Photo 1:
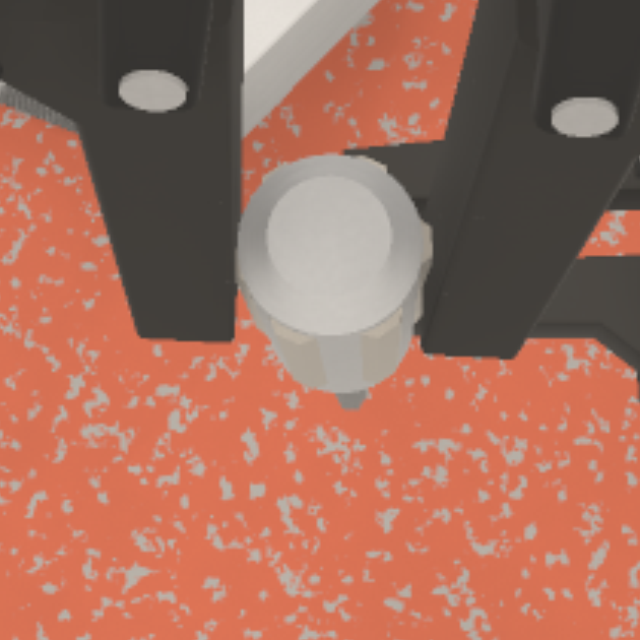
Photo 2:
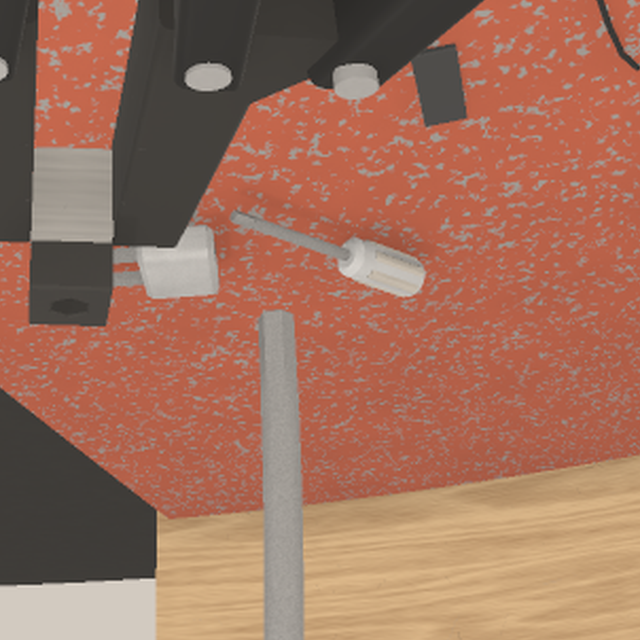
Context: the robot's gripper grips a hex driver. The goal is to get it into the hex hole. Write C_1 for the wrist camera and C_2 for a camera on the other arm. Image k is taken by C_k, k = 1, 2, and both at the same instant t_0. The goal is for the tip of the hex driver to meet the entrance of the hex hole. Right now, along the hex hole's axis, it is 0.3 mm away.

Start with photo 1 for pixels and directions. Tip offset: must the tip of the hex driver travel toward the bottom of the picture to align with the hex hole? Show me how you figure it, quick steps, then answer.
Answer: Tip at [351, 395], hex hole at [341, 220]
Gap along the axis ≈ 0.3 mm
Pushed straight in, it lands at [350, 396]
Its miss has a component of 175.5 px toward the bottom of the picture
Scale that way ≈ 5.9 px/mm
Offset = 175.5 / 5.9 = 29.7 mm
Answer: no
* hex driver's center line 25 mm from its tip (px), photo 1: [348, 373]
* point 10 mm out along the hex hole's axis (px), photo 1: [344, 205]
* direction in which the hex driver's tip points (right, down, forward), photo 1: [0.11, 0.15, 0.98]
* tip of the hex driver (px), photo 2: [275, 314]
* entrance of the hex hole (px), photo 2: [69, 308]
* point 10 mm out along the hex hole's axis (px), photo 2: [67, 373]
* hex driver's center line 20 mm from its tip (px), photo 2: [281, 450]
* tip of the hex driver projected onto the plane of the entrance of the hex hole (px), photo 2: [275, 312]

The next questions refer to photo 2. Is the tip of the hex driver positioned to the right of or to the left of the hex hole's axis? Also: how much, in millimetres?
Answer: 29.5 mm right

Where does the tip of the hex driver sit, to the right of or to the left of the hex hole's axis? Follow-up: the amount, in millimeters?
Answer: 29.5 mm right
